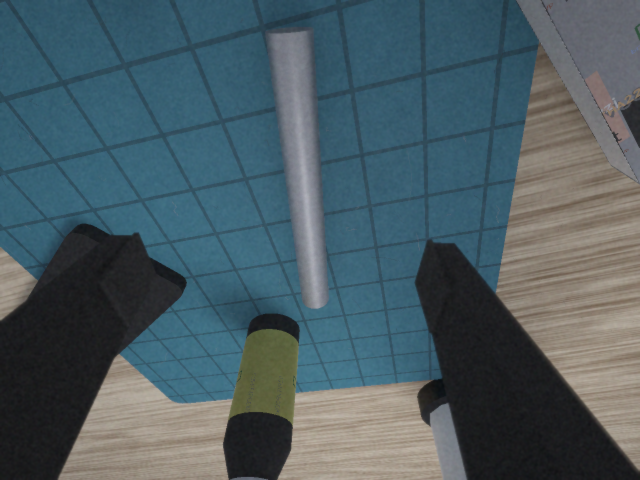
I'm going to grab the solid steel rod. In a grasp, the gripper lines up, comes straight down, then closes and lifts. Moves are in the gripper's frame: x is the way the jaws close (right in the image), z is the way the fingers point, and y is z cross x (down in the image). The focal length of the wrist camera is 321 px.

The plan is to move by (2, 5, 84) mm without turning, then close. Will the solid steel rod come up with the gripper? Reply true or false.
true

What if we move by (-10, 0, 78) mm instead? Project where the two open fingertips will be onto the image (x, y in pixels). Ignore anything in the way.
(196, 148) and (362, 152)

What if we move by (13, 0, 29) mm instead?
(219, 203) and (438, 208)

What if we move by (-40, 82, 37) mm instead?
(152, 320) and (300, 323)

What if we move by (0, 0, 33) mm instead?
(186, 197) and (400, 202)

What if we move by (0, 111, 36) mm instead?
(232, 354) and (366, 357)

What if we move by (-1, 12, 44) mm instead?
(200, 207) and (388, 211)

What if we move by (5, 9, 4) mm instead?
(178, 268) and (426, 274)

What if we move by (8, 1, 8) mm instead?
(187, 239) and (440, 245)
